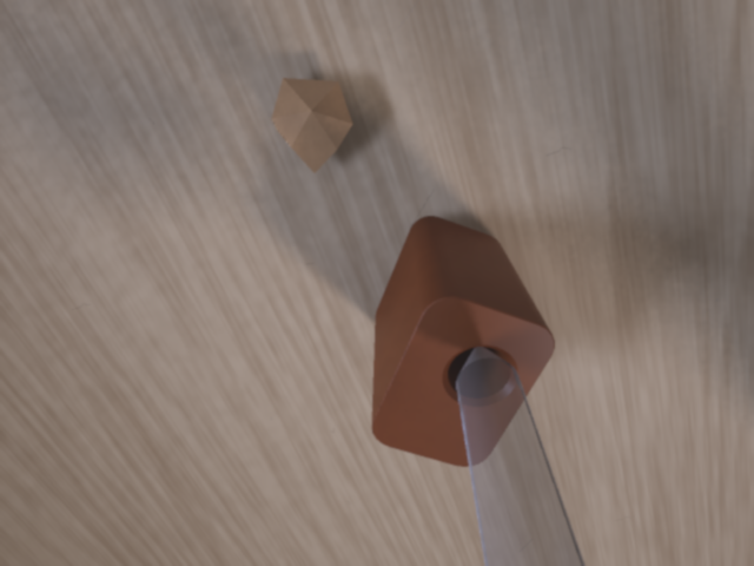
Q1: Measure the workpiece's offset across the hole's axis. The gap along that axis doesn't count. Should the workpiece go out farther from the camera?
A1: Yes
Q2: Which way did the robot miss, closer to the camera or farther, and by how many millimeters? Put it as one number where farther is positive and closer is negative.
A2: -9.4 mm
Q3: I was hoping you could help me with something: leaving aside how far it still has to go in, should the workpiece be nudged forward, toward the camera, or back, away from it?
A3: back
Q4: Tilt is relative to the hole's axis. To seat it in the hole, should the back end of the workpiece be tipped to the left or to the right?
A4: right
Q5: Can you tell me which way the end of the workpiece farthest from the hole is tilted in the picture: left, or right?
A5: Left
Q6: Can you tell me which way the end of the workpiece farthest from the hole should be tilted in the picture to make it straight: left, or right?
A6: Right
